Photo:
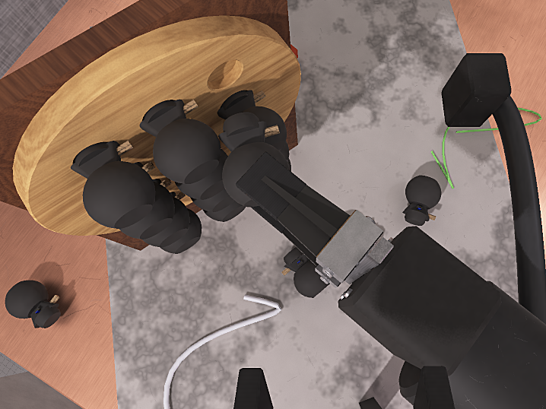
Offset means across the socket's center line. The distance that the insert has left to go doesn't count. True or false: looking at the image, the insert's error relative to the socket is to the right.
False

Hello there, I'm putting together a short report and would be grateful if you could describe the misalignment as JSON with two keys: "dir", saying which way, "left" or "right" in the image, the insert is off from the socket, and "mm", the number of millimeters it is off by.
{"dir": "left", "mm": 9.1}

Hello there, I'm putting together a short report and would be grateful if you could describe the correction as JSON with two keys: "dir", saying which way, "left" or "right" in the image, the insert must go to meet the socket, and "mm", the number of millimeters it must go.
{"dir": "right", "mm": 9.1}

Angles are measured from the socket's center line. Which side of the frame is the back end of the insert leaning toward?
Left
